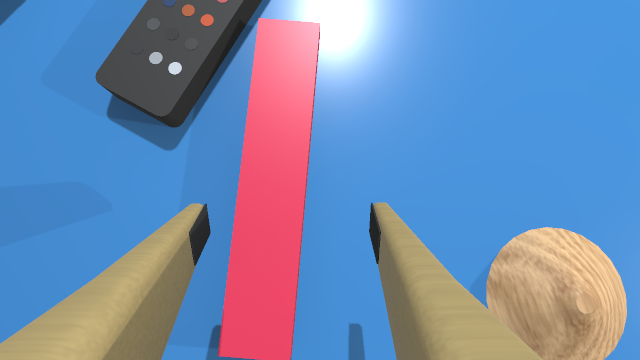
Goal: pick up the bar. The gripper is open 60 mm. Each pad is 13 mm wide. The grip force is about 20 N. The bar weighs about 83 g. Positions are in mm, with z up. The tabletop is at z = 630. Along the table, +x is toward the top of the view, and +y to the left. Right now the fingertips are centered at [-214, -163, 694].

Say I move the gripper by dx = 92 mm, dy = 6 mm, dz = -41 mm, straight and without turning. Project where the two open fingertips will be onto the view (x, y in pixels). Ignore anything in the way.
[228, 48] and [343, 47]

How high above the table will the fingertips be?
22 mm

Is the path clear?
Yes

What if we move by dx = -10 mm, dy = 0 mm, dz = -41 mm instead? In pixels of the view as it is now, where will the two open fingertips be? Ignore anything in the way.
[231, 247] and [358, 246]

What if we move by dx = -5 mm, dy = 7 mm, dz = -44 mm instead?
[220, 237] and [344, 236]

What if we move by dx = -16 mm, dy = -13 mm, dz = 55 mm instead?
[194, 271] and [461, 269]

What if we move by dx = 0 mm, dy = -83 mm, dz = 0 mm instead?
[431, 219] and [591, 218]

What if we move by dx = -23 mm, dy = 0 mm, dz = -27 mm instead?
[223, 276] and [362, 275]

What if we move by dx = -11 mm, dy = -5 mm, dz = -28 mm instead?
[236, 249] and [372, 248]

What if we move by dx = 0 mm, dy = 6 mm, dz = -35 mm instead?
[217, 224] and [347, 223]
